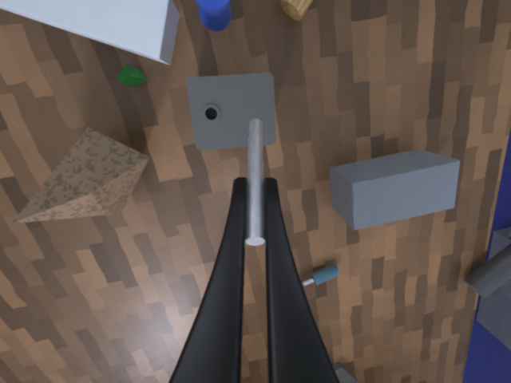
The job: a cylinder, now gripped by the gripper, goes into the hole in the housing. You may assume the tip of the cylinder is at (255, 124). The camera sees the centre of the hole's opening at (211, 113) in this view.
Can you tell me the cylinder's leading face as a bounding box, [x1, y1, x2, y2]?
[248, 118, 262, 129]
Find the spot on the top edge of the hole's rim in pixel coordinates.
(210, 107)
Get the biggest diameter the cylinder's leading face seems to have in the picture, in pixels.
14
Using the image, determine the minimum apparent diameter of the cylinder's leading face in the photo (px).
11
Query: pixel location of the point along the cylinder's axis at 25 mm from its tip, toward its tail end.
(255, 157)
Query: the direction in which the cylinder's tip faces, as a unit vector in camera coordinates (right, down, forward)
[0.00, -0.80, 0.60]
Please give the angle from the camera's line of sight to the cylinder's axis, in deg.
38
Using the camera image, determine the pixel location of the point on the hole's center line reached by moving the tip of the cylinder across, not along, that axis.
(207, 117)
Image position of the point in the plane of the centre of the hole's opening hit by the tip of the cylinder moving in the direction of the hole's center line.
(250, 119)
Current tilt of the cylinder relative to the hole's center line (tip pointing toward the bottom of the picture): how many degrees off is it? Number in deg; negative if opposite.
-32
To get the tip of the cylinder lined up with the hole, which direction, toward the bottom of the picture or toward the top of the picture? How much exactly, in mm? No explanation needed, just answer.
4 mm up
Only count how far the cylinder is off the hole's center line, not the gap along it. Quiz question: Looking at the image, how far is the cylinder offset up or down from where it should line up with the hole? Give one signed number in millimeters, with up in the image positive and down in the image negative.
-4 mm
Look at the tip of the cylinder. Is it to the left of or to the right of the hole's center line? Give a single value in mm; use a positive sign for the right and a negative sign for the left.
+25
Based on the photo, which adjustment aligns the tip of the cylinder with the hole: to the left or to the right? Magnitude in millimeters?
25 mm left
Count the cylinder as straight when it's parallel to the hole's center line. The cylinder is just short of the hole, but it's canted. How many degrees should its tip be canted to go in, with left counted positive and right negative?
+6°
